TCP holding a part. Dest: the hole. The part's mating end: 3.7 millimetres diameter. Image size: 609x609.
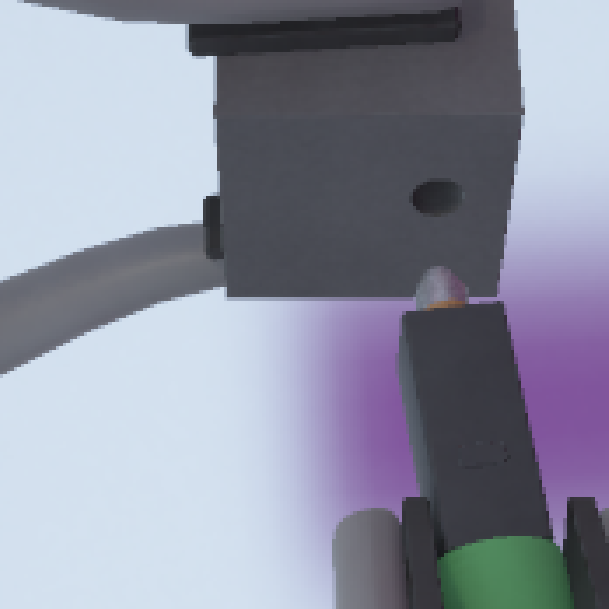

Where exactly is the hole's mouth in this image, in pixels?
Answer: x=438, y=198
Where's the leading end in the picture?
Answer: x=436, y=274
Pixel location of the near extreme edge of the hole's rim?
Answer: x=437, y=179
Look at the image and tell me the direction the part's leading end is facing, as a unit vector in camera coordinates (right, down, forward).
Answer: [-0.13, -0.91, 0.40]
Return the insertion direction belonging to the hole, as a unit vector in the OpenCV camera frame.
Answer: [0.00, -0.87, 0.48]
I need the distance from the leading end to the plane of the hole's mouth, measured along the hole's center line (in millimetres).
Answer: 13.2
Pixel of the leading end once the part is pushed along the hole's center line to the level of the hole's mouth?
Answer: x=429, y=138
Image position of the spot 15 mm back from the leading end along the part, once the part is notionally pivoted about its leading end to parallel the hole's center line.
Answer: x=446, y=447
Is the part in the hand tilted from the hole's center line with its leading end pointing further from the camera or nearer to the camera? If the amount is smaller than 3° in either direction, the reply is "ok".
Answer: Nearer
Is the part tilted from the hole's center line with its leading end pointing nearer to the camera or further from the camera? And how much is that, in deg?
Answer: 6° nearer
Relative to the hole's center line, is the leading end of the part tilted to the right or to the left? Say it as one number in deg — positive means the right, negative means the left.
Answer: -7
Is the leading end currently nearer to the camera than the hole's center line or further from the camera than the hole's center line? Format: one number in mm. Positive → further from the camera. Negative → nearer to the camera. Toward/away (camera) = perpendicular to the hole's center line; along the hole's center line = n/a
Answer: -6.6
